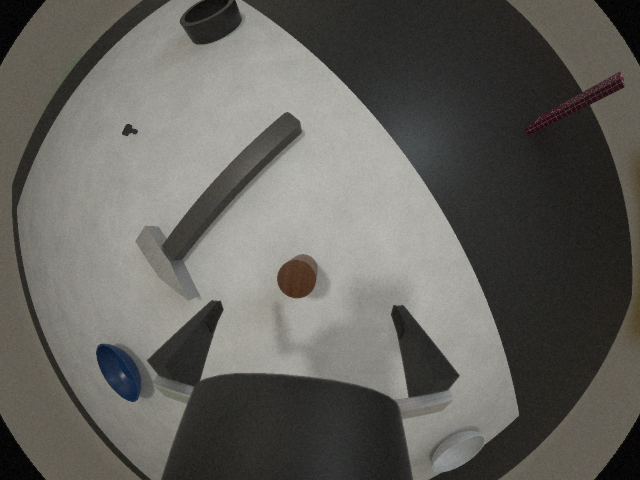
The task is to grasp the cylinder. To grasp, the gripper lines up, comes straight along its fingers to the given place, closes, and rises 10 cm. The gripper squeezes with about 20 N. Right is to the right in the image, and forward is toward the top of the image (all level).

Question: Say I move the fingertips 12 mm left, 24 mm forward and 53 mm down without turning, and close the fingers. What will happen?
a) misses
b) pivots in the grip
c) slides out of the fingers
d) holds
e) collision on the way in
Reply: d

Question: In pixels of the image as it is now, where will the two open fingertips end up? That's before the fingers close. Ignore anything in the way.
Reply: (233, 260) and (360, 262)

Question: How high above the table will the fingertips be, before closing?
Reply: 49 mm
